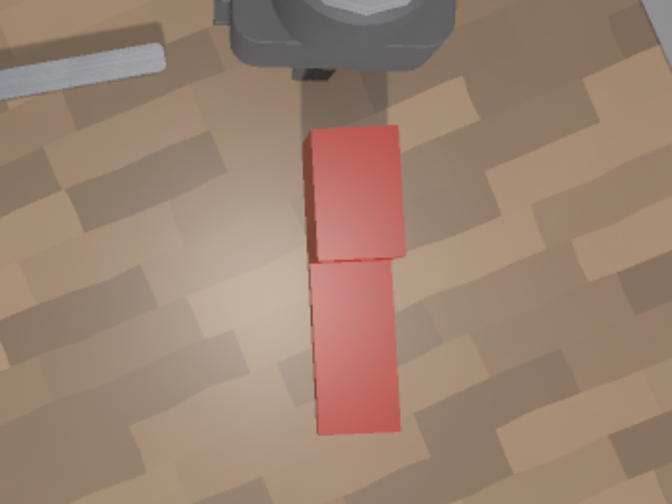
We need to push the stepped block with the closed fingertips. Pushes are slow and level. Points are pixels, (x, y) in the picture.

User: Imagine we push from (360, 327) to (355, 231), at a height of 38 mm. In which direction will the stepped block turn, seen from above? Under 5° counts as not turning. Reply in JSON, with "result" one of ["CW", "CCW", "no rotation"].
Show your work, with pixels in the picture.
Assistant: In the picture, it goes mostly up.
The center of mass is at (351, 233).
The push's line passes through the center of mass.
Pushing up, through the center of mass, slides it with almost no turn.
Answer: {"result": "no rotation"}
